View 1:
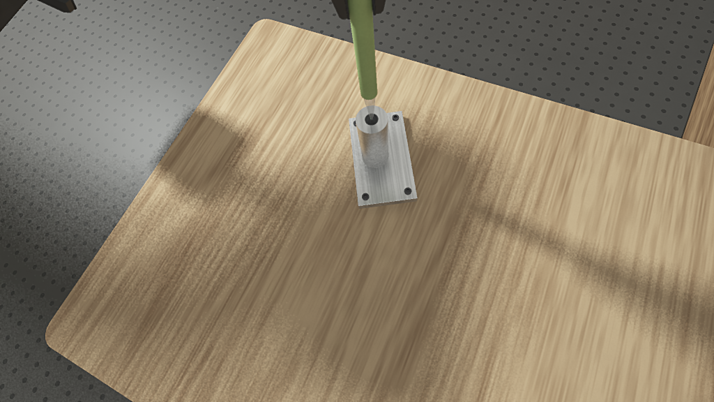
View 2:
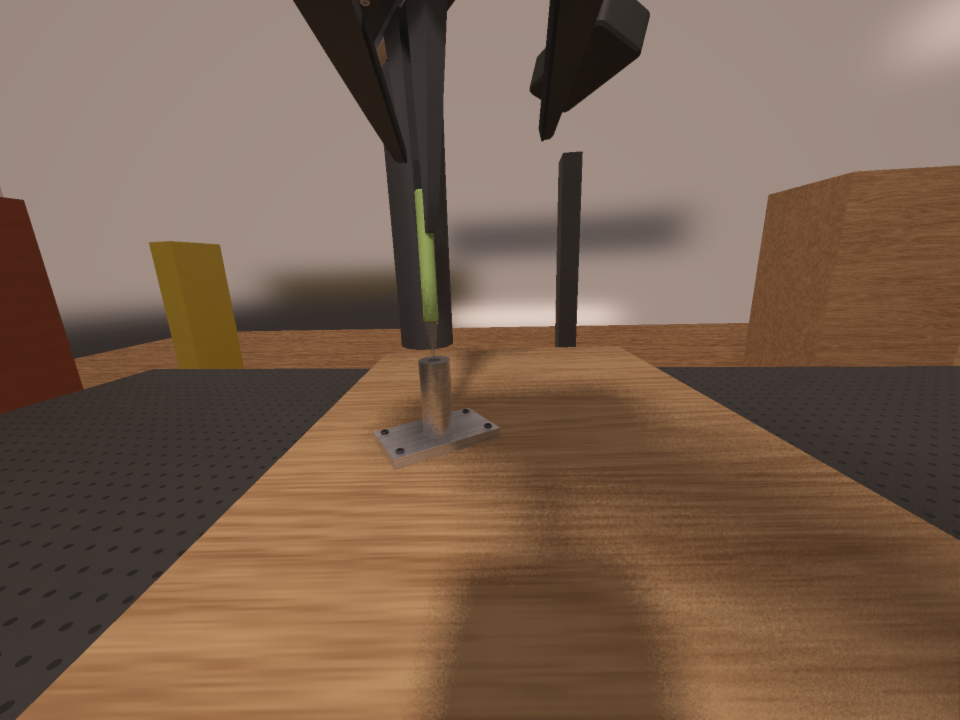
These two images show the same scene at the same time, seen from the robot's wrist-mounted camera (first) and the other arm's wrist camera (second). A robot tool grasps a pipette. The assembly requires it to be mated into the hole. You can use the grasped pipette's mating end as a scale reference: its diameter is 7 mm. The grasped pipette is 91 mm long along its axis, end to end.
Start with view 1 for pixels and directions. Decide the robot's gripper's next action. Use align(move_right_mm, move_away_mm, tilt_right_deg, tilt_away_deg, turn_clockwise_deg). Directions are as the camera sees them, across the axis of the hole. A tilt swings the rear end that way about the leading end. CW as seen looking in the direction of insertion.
align(-0.1, -0.2, 0, 0, 0)

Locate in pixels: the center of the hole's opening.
(371,119)

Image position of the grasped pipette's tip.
(371,118)

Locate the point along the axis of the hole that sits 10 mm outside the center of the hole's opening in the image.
(370,108)

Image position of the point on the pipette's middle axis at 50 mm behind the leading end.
(364,52)

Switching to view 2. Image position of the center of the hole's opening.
(434,359)

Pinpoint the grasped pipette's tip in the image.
(433,359)

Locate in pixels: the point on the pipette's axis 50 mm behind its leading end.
(427,271)

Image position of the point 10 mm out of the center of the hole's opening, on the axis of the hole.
(433,343)

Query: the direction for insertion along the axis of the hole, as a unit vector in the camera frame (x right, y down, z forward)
[0.04, 0.97, 0.25]

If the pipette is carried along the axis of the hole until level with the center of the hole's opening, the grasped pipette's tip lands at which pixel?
(433,359)

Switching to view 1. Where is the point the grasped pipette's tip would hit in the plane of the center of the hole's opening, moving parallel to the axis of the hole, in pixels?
(371,118)
